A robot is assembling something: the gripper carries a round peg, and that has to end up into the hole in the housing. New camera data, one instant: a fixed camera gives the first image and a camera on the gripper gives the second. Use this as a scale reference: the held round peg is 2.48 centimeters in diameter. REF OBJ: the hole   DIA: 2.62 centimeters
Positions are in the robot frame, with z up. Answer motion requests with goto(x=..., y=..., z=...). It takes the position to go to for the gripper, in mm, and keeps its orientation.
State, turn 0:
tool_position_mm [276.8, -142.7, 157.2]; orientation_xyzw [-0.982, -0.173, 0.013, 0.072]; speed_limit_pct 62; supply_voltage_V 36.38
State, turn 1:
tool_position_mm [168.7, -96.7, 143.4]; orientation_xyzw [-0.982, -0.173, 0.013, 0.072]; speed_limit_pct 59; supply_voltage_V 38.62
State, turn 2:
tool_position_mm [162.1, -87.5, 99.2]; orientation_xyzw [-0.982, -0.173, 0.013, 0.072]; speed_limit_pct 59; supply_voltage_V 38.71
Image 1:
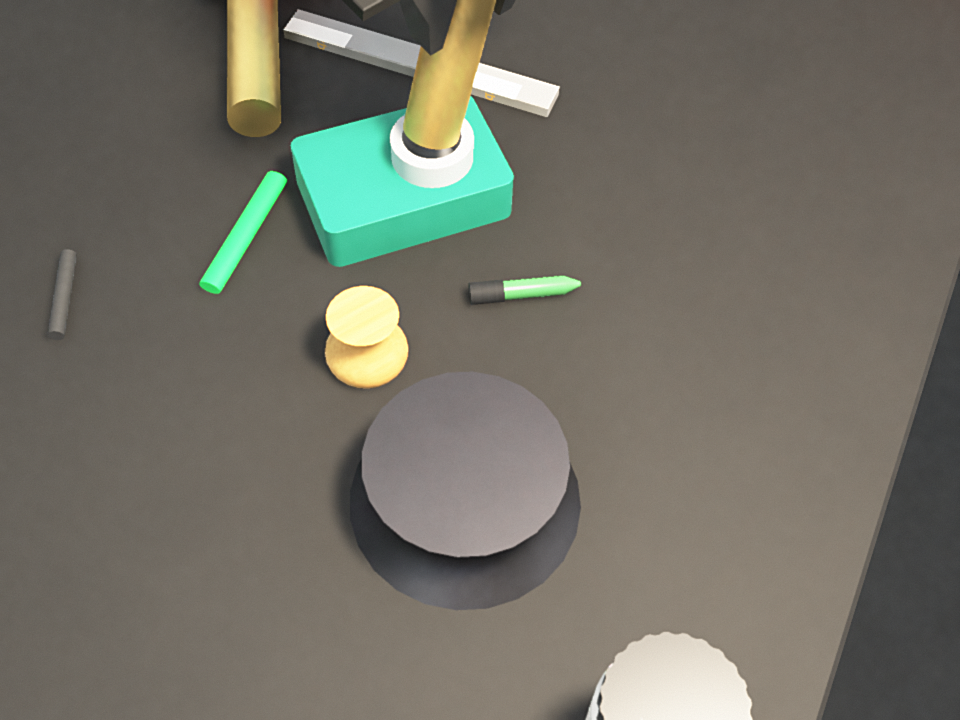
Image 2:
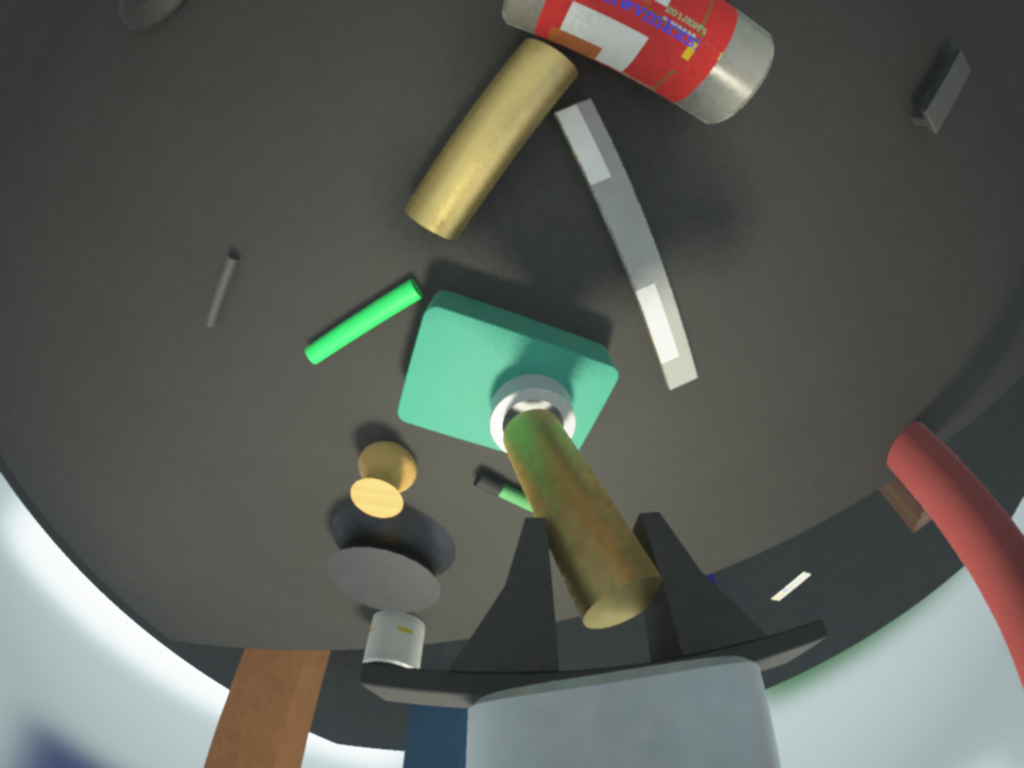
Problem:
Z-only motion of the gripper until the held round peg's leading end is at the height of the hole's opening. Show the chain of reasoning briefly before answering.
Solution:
Now at [162.1, -87.5, 99.2]
Move by [0.0, 0.0, -4.6]
x: 162.1 + 0.0 = 162.1
y: -87.5 + 0.0 = -87.5
z: 99.2 - 4.6 = 94.6
So: goto(x=162.1, y=-87.5, z=94.6)

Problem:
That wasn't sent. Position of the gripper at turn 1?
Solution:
[168.7, -96.7, 143.4]

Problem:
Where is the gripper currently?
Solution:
[162.1, -87.5, 99.2]
